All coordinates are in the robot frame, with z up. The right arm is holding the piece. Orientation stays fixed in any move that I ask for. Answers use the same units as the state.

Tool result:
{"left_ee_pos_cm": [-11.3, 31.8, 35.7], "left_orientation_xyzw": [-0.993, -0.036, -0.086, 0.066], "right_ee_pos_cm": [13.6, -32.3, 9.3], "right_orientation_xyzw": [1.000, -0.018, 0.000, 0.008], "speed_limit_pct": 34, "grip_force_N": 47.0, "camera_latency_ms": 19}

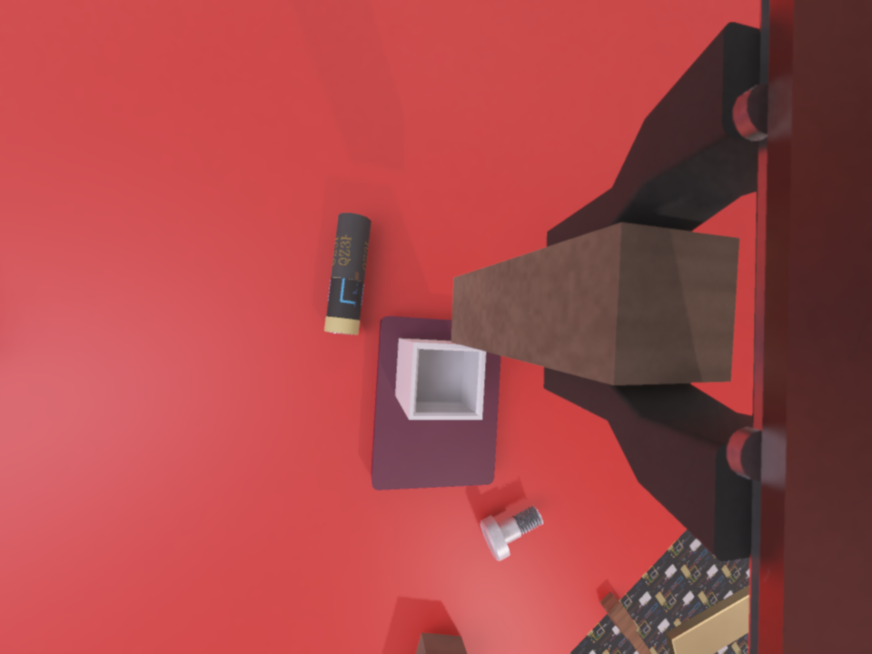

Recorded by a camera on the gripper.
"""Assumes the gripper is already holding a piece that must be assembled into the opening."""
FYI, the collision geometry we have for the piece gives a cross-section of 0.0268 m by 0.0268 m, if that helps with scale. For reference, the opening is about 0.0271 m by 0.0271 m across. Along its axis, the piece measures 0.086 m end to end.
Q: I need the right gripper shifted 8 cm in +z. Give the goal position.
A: [13.6, -32.3, 17.3]

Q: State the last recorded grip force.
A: 47.0 N
